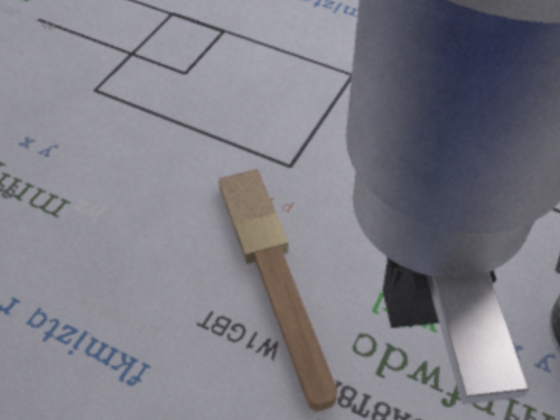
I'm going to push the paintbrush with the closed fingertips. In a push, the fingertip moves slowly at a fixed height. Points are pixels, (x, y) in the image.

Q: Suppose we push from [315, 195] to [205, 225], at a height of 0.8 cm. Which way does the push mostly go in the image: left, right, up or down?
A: left

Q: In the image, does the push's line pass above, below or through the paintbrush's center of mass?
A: Above it

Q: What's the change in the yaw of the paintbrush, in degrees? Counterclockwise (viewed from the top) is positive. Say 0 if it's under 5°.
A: 32
